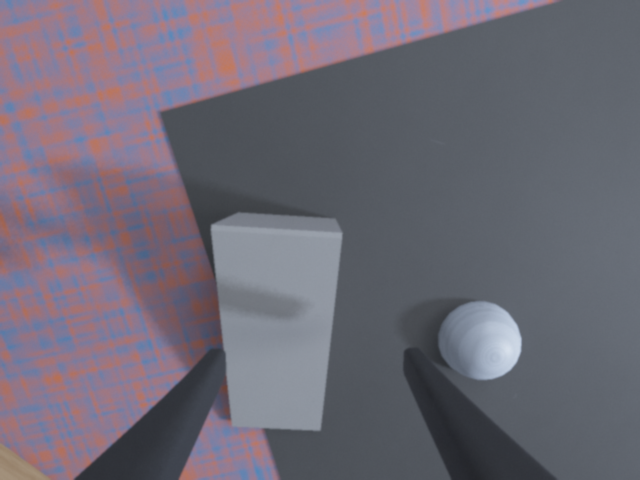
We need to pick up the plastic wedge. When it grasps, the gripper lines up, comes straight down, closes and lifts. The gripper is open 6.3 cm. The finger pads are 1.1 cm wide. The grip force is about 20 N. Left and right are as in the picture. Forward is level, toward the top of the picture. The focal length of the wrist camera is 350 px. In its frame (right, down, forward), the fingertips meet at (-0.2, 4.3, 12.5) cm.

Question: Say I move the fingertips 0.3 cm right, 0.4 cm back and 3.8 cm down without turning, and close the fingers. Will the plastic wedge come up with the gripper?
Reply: No

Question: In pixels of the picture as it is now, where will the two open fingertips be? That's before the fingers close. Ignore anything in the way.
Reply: (253, 326) and (388, 326)

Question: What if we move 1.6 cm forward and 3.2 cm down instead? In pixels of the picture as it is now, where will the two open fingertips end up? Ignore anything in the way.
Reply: (242, 290) and (386, 289)

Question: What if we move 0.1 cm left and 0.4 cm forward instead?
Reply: (223, 351) and (401, 350)

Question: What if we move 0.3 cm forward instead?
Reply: (225, 353) and (403, 352)

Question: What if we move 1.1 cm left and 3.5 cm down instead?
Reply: (222, 321) and (361, 321)

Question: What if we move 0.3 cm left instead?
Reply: (217, 361) and (394, 360)

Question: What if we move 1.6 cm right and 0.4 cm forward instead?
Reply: (272, 351) and (449, 351)

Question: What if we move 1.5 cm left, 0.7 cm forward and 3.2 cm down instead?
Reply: (208, 309) and (351, 309)
